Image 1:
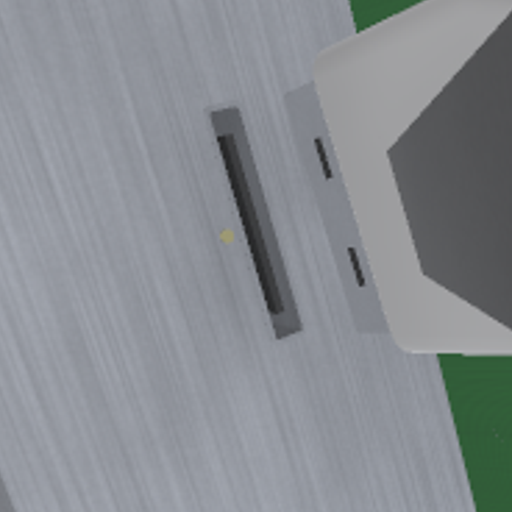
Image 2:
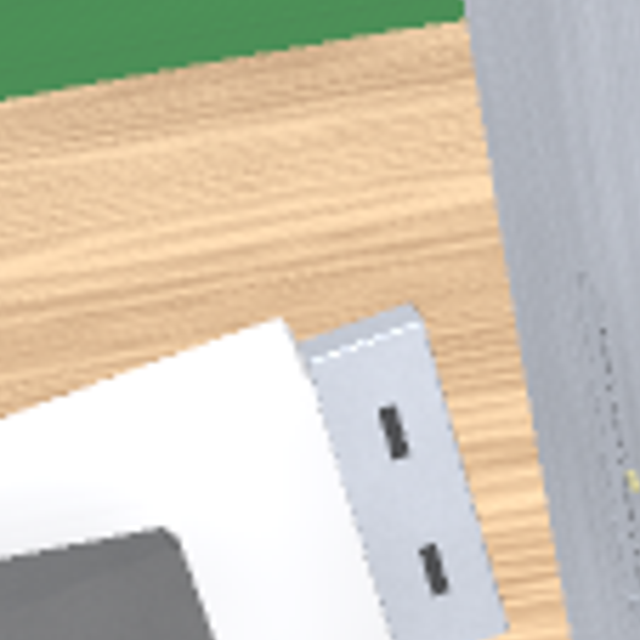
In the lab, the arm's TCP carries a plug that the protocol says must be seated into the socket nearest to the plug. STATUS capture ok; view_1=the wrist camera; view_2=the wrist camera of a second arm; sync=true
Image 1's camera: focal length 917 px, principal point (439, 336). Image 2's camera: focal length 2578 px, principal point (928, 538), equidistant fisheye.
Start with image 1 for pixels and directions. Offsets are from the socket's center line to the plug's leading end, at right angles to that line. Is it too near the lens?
No
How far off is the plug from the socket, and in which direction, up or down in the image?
1.4 mm up
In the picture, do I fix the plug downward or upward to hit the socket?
Fix it downward in the picture.
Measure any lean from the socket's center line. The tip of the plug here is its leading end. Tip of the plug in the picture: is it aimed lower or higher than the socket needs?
lower
